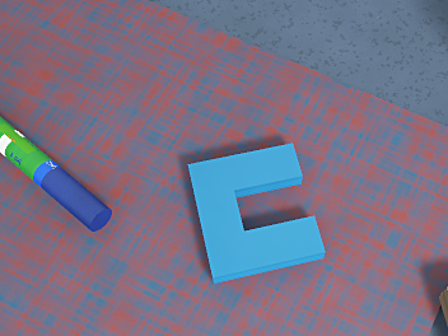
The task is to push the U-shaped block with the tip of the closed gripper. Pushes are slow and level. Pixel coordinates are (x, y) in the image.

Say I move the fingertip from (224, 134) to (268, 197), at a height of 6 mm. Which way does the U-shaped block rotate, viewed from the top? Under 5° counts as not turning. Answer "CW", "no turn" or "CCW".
CW
